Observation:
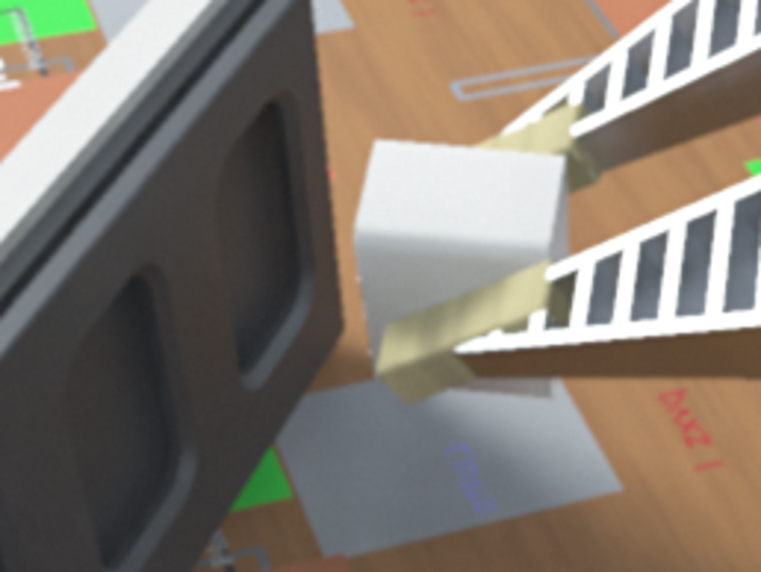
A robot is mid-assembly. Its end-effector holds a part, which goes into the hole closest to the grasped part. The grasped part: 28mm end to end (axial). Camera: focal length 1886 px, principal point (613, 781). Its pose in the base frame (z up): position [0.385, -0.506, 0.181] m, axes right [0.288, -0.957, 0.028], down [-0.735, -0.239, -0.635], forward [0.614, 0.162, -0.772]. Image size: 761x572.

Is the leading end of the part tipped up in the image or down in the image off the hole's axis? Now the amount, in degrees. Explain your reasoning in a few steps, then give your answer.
Leading end at (377, 265)
10 mm back along its center line: (443, 271)
If it were straight, that would be at (440, 278)
The difference has a component of 7.7 px up in the image
At about 6.89 px/mm, that's 7.7 / 6.89 = 1.1 mm
Its back end leans asin(1.1 / 10) = 6° that way, so its leading end points down in the image
Answer: down, 6 degrees
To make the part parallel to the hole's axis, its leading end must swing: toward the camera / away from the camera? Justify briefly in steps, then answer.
If it were straight, the part would be seen about 71° from end-on
It's seen about 79° from end-on
Its back end leans 79 - 71 = 8° away from the camera, so its leading end points toward the camera
Answer: away
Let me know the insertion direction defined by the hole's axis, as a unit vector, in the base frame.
[0.00, 1.00, 0.00]
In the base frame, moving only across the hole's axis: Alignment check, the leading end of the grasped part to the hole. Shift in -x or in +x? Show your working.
Move down in the image ≈ 0.1 mm, along [-0.61, 0.00, -0.79]
Move away from the camera ≈ 14.5 mm, along [0.79, 0.00, -0.61]
x: 0.1 × -0.61 + 14.5 × 0.79 = 11.4 mm
Answer: +x
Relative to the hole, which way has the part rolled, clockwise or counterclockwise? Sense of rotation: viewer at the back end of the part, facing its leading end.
counterclockwise
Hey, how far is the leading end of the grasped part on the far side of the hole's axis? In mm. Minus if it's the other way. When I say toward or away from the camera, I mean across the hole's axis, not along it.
-14.5
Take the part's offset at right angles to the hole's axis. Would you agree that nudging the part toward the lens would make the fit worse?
Yes
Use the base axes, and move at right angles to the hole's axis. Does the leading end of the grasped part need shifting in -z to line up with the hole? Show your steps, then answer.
Move down in the image ≈ 0.1 mm, along [-0.61, 0.00, -0.79]
Move away from the camera ≈ 14.5 mm, along [0.79, 0.00, -0.61]
z: 0.1 × -0.79 + 14.5 × -0.61 = -8.9 mm
Answer: yes
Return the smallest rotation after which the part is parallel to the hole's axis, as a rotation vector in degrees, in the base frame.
[0, 0, -10]
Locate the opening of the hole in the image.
(268, 243)
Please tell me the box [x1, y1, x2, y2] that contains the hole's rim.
[216, 85, 313, 393]
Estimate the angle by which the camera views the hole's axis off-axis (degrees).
67 degrees
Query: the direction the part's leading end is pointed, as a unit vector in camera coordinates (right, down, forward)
[-0.99, -0.10, 0.05]
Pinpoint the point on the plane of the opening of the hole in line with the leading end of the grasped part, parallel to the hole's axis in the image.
(232, 235)
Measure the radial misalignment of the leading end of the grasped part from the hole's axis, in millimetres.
14.5 mm
